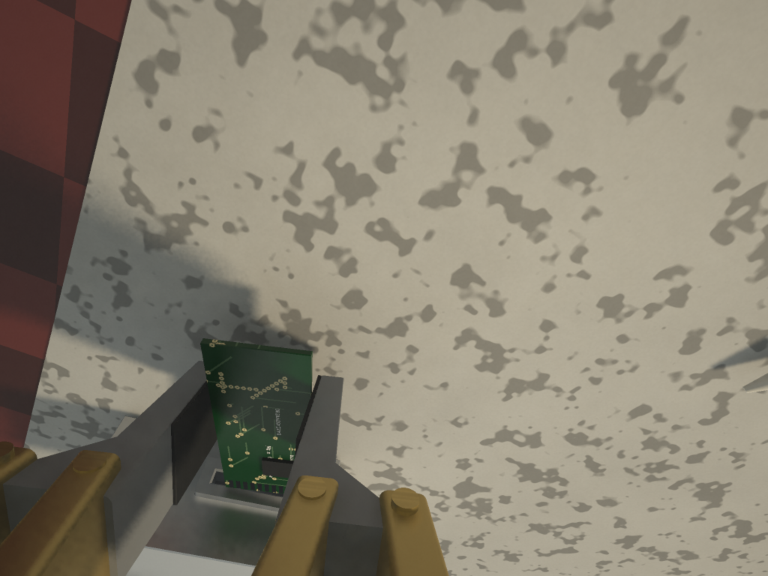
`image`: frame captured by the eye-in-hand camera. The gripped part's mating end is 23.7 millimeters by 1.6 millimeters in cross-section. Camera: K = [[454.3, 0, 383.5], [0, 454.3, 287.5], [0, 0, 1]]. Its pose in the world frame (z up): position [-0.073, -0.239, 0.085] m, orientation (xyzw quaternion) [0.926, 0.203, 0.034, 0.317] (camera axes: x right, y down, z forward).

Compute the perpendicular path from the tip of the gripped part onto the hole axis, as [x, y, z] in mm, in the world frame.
[-3.3, -0.5, -2.6]
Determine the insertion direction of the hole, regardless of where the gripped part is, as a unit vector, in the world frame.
[0.16, -0.99, 0.00]
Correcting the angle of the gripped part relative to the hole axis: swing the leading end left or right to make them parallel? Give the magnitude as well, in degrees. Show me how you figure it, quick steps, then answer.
Leading end at [268, 489]
50 mm back along its center line: [258, 364]
If it were straight, that would be at [290, 375]
The difference has a component of 34.2 px left
At about 4.65 px/mm, that's 34.2 / 4.65 = 7.4 mm
Its rear end leans asin(7.4 / 50) = 9° that way, so its leading end points right
Answer: 9° left
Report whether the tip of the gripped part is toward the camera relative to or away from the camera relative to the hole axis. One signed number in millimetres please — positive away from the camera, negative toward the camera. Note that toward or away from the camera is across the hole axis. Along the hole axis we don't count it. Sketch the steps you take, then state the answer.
Leading end at [268, 489], hole at [258, 484]
Gap along the axis ≈ 3.4 mm
Pushed straight in, it lands at [267, 495]
Its miss has a component of 9.9 px toward the camera
Scale that way ≈ 3.39 px/mm
Offset = 9.9 / 3.39 = 2.9 mm
Answer: -2.9
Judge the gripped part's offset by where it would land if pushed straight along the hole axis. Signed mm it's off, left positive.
-3.1 mm
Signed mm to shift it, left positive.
3.1 mm
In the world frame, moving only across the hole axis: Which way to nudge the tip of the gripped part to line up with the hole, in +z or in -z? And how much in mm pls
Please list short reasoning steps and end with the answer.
Move right ≈ -3.1 mm, along [0.98, 0.16, -0.10]
Move away from the camera ≈ 2.9 mm, along [-0.10, -0.02, -0.99]
z: -3.1 × -0.1 + 2.9 × -0.99 = -2.6 mm
Answer: 2.6 mm -z
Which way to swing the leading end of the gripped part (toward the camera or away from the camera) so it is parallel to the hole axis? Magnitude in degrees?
3° away
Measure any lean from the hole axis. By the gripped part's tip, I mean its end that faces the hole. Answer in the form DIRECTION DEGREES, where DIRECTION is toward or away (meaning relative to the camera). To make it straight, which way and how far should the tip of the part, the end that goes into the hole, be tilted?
away 3
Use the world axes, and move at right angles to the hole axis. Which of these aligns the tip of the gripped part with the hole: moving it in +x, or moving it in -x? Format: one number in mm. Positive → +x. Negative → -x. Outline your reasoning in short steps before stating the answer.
Move right ≈ -3.1 mm, along [0.98, 0.16, -0.10]
Move away from the camera ≈ 2.9 mm, along [-0.10, -0.02, -0.99]
x: -3.1 × 0.98 + 2.9 × -0.1 = -3.3 mm
Answer: -3.3
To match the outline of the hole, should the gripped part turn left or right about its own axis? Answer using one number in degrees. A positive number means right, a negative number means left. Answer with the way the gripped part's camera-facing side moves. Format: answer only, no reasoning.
0
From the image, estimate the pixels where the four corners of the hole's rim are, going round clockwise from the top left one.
[216, 470], [303, 487], [300, 499], [211, 482]
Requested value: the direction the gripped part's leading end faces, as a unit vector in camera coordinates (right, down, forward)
[-0.10, 0.81, 0.58]
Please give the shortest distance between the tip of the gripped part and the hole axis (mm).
4.2
